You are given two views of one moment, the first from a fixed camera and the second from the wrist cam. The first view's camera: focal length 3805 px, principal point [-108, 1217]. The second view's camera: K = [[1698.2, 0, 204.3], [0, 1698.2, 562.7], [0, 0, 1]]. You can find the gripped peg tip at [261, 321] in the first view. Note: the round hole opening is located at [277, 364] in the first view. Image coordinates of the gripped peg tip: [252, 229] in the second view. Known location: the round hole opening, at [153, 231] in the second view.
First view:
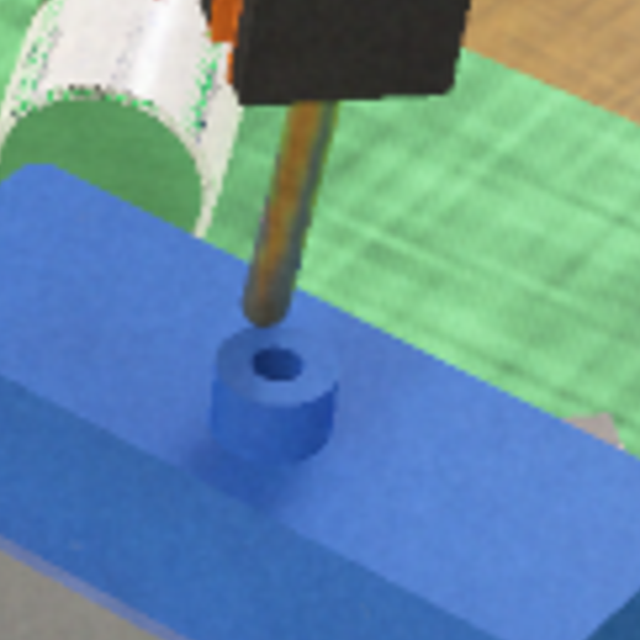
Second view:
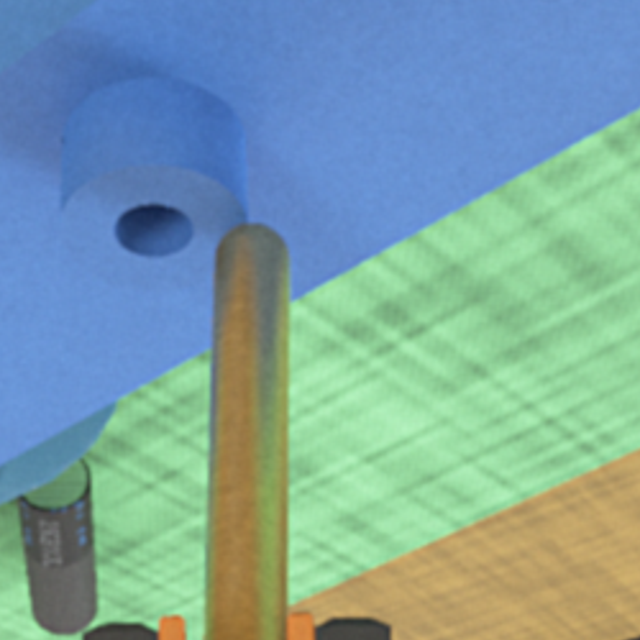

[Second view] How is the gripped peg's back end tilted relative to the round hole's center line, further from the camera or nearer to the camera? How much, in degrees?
further, 5°

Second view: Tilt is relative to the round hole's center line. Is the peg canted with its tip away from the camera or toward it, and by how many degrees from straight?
Tip toward the camera, 5°
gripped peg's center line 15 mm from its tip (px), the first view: [291, 200]
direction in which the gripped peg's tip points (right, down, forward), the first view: [-0.12, 0.59, 0.80]
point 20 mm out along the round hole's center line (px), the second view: [153, 489]
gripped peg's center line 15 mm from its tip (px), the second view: [249, 432]
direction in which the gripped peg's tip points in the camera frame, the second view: [0.03, -0.91, 0.41]
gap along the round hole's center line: 0.2 mm
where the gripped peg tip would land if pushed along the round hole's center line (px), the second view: [252, 227]
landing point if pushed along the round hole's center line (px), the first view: [261, 323]

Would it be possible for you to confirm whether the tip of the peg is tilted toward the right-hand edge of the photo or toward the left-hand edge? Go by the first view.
It is tilted toward the left-hand edge.

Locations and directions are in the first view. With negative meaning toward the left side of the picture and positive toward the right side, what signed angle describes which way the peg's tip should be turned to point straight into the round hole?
+6°
